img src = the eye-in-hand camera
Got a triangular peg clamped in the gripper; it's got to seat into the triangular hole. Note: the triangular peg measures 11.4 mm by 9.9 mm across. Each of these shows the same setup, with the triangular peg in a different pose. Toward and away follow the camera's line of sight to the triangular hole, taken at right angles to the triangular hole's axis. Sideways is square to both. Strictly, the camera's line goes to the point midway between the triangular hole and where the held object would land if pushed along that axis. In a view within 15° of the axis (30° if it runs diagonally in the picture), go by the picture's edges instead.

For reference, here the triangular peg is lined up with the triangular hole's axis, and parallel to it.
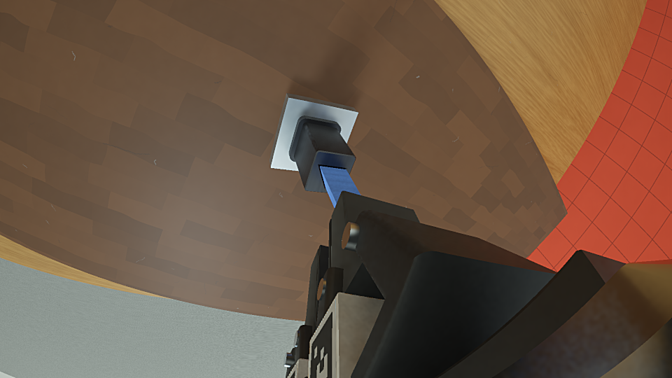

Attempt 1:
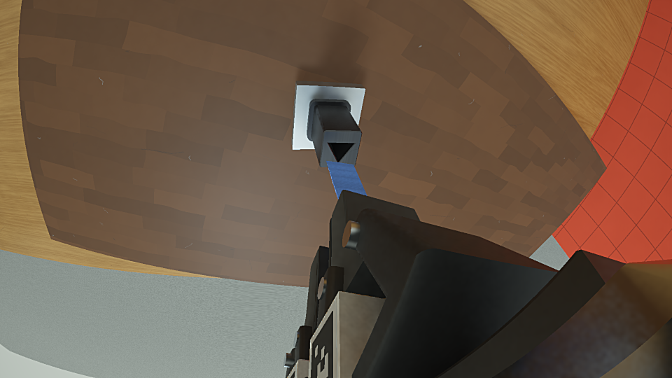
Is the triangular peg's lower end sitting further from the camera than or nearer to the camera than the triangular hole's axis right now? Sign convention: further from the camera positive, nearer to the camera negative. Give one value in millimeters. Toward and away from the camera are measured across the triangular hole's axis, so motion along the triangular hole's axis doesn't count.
-1.9
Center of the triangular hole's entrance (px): (340, 150)

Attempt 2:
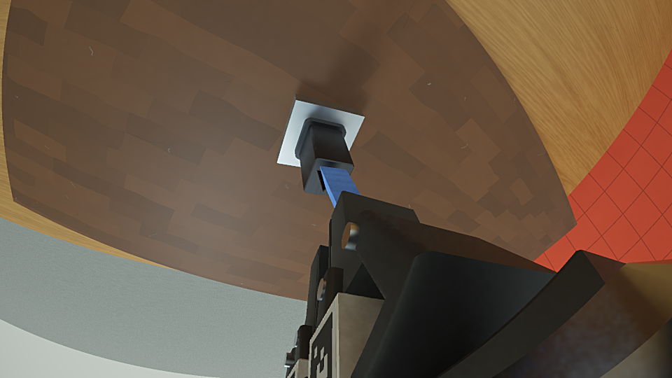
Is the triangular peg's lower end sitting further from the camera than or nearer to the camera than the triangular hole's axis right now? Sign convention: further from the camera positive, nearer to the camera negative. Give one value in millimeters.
-5.5
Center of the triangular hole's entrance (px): (328, 179)

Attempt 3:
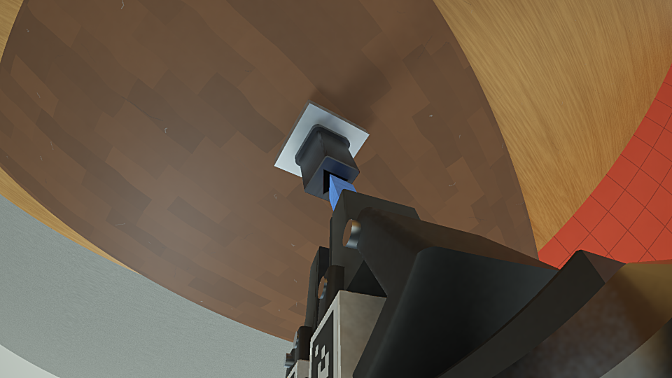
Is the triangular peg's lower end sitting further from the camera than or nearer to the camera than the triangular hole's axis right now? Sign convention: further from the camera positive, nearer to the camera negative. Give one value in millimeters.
1.5
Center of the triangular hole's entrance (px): (332, 181)

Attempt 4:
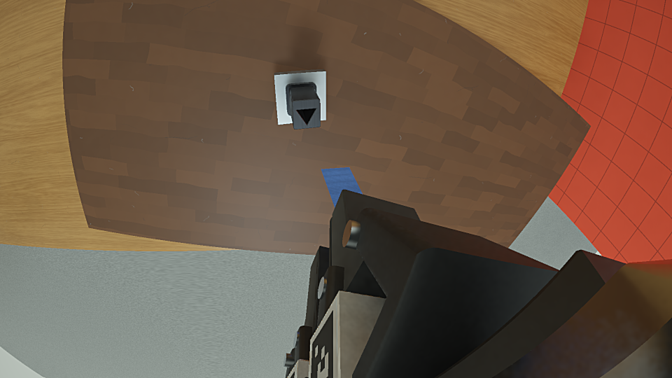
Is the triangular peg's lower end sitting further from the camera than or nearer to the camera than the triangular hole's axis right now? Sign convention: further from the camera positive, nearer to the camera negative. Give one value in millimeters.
-1.5
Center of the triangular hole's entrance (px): (306, 114)

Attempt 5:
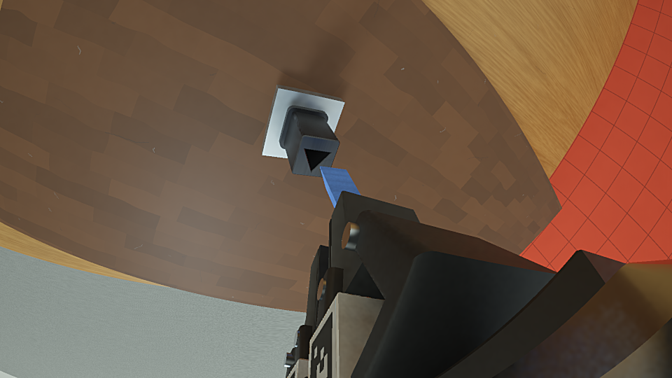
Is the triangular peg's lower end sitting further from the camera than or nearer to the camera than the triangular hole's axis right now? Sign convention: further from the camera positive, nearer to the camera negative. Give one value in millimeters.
2.4
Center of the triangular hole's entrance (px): (315, 158)

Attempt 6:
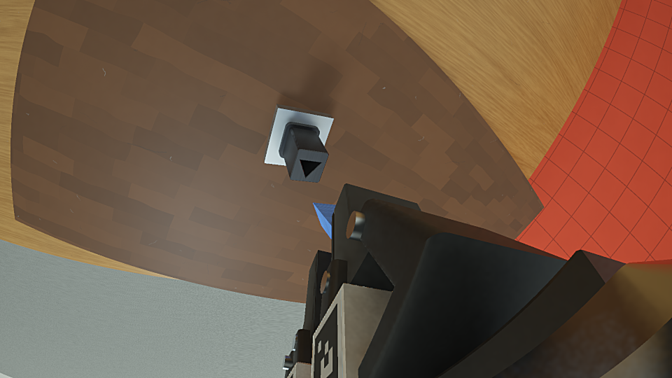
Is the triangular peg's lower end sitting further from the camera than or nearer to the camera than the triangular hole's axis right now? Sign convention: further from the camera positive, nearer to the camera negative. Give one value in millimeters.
-1.2
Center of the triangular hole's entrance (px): (309, 167)

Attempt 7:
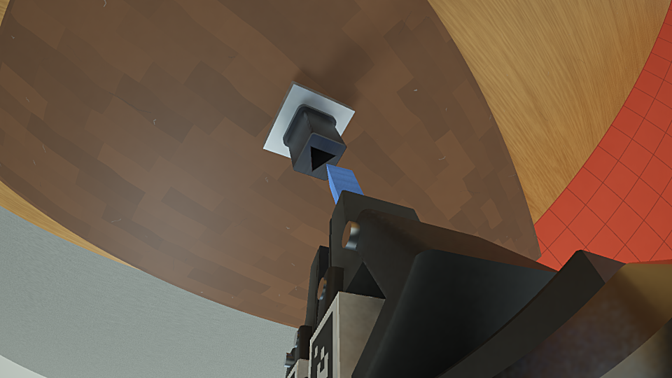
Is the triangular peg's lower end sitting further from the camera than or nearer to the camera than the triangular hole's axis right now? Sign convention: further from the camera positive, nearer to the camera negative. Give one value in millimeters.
3.8
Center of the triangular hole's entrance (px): (320, 158)
